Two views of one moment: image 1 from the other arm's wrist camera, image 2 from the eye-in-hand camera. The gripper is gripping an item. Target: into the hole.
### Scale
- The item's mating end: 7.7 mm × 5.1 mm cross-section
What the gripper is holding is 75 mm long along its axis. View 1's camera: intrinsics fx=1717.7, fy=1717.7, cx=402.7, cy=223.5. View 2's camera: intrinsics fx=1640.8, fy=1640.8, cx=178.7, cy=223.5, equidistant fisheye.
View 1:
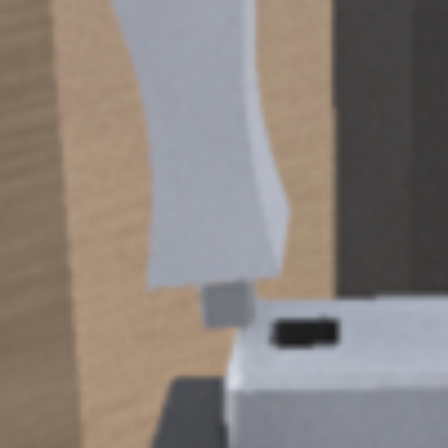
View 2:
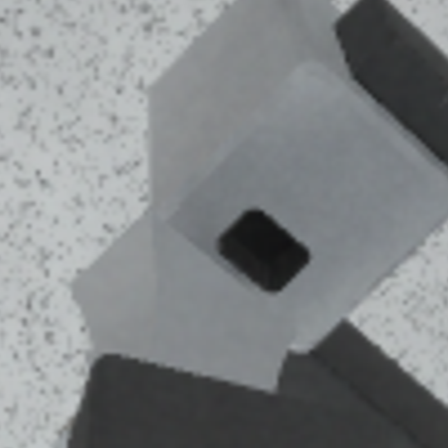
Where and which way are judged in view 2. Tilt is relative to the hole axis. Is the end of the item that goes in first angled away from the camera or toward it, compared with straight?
toward
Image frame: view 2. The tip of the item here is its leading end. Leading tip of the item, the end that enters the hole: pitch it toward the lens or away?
Away
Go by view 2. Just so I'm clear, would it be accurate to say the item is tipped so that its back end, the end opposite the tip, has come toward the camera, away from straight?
No
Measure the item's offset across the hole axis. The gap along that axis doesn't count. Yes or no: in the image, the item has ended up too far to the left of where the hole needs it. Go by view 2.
Yes
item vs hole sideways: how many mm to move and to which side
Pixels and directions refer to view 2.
8.9 mm, right
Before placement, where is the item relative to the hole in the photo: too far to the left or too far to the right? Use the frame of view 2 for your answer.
It's too far to the left.
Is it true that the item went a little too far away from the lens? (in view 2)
Yes
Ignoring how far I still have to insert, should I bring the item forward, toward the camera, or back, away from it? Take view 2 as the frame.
I should bring it forward.
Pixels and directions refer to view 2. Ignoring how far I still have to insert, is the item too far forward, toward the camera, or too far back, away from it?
It's too far back.
